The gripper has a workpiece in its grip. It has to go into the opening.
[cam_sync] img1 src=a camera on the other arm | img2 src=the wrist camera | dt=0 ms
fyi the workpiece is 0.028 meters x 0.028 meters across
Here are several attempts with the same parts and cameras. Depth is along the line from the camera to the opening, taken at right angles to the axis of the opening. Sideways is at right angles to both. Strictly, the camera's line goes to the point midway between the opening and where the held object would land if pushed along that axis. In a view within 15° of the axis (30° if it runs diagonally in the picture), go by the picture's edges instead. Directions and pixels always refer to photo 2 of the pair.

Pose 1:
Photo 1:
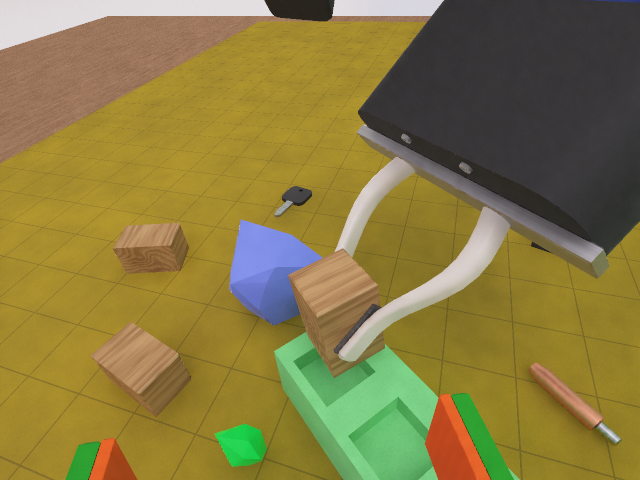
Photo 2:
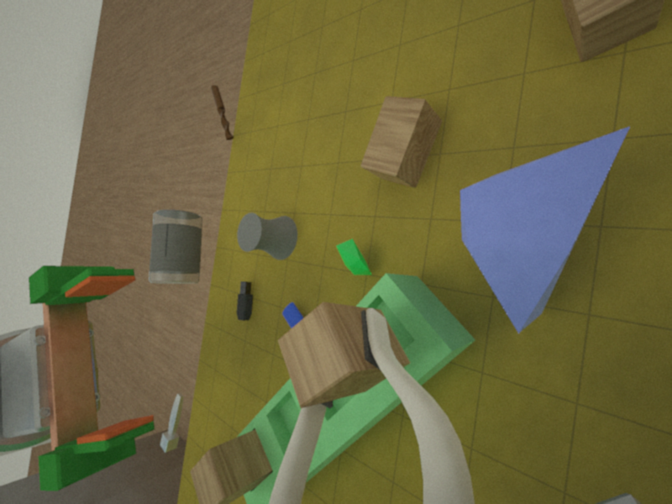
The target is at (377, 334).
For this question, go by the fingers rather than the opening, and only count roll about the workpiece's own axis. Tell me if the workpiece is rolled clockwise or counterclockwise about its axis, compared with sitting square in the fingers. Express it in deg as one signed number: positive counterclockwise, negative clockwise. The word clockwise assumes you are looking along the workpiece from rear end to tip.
0

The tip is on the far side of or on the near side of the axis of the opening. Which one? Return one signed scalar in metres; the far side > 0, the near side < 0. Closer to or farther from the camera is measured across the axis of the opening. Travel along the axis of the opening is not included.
-0.0038
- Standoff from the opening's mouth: 0.0131 m

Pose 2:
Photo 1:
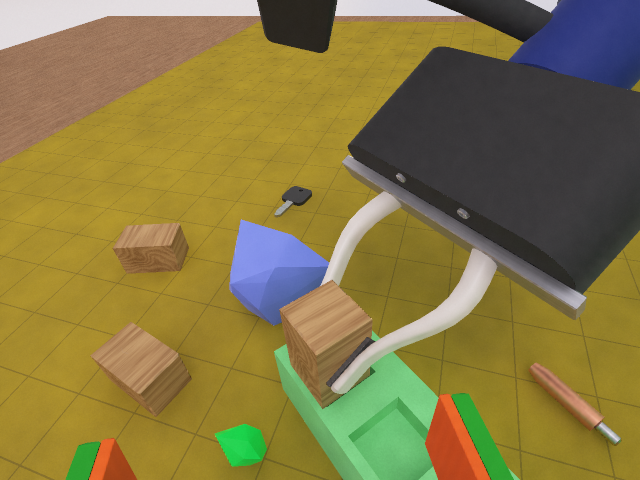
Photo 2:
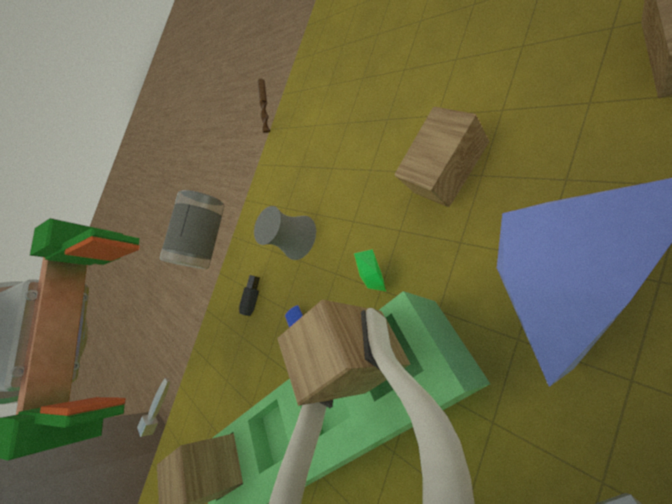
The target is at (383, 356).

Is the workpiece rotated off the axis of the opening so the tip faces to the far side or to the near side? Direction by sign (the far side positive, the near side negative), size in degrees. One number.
0

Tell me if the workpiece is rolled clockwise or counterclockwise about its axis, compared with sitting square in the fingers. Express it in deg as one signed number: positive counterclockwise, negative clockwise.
0

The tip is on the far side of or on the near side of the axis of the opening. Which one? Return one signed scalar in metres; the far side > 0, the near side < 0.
+0.0034
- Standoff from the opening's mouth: 0.0022 m

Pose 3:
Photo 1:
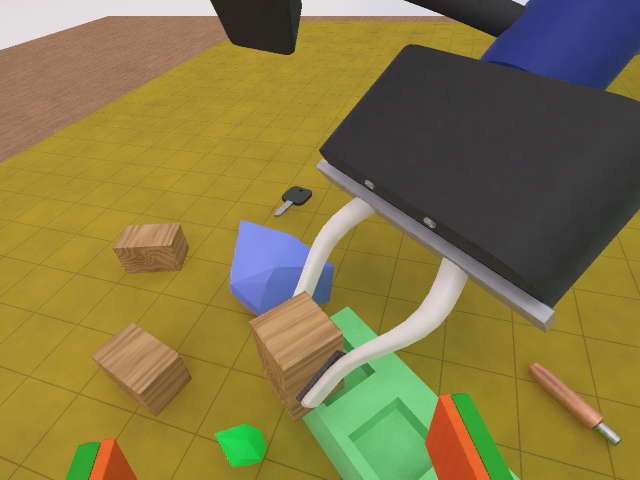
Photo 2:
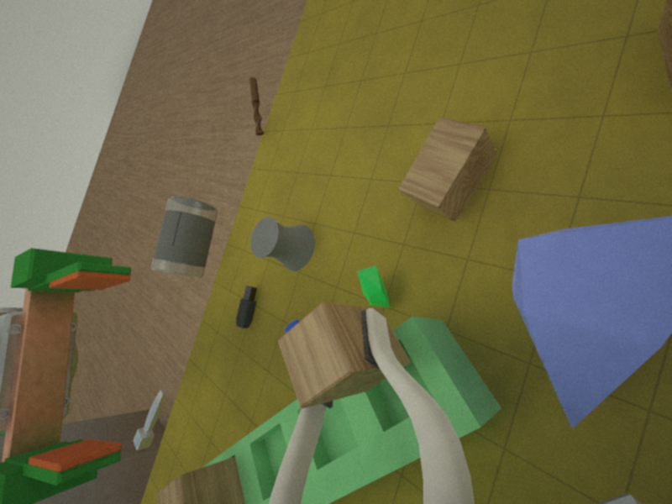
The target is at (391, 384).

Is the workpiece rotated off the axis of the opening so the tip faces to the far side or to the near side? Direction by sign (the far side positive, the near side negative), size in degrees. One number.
0

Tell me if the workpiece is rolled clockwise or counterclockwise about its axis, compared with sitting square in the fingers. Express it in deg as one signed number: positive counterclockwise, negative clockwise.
0

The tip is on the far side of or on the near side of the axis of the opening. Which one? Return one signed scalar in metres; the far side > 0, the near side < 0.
+0.0053
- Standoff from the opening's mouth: 0.0016 m

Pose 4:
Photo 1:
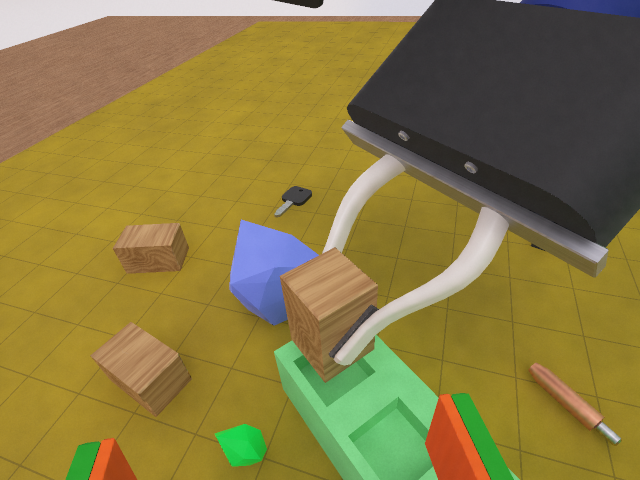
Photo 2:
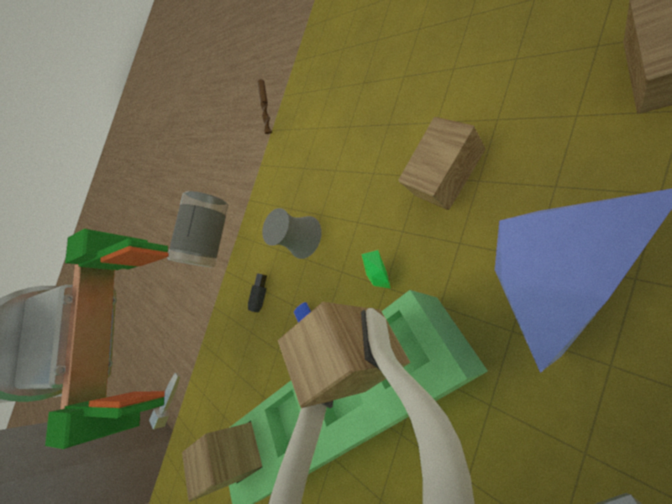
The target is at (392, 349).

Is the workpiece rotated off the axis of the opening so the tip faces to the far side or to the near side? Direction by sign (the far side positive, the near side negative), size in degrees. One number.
0

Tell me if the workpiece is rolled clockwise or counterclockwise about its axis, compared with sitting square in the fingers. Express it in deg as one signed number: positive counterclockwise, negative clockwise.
0

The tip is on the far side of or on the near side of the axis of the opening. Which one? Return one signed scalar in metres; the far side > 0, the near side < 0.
0.0000
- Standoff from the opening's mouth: 0.0187 m

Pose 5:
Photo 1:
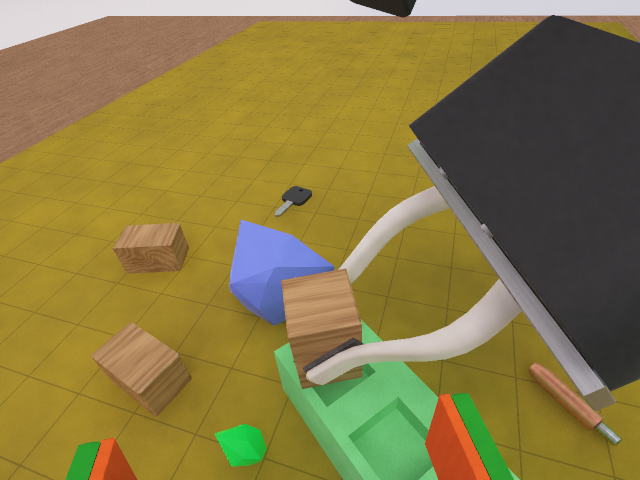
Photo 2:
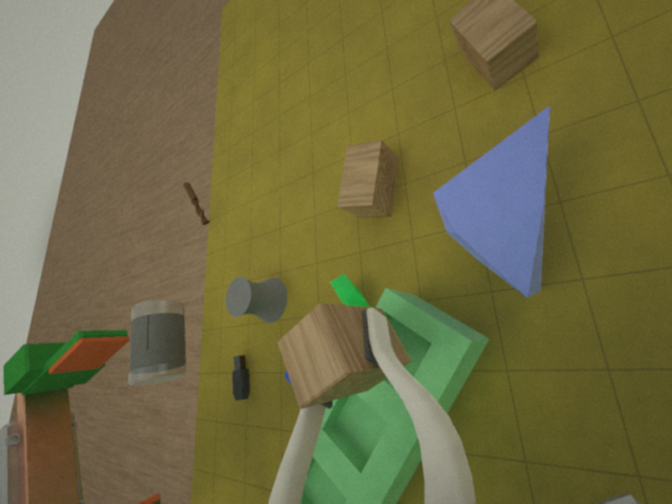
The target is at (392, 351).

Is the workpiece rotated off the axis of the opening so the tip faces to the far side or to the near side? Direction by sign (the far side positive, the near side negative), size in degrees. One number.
-4

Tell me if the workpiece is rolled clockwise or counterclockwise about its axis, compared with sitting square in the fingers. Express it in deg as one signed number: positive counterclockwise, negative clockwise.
0

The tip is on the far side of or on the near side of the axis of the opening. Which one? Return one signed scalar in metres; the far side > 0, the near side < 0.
+0.0026
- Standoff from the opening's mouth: 0.0126 m
